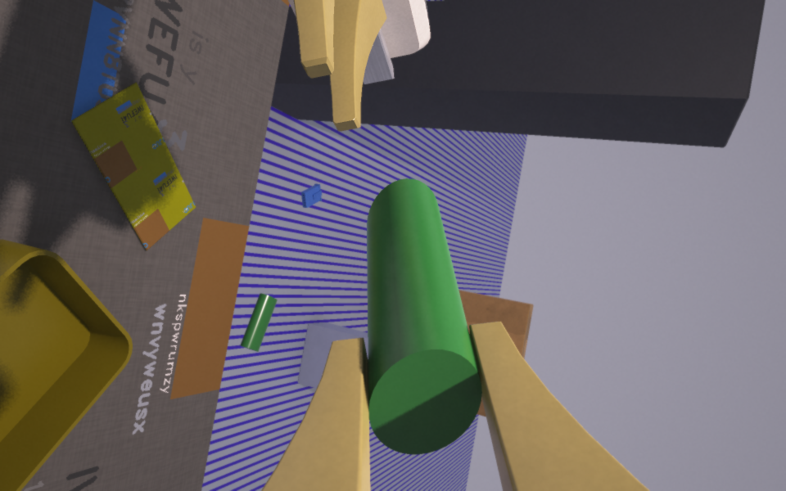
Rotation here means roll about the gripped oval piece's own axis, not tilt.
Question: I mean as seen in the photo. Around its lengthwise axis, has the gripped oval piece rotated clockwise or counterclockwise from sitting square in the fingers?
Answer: clockwise

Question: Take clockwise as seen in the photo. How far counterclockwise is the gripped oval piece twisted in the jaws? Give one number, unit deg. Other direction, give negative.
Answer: -17

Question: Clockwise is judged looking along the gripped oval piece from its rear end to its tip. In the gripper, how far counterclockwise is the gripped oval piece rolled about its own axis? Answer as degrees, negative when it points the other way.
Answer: -17
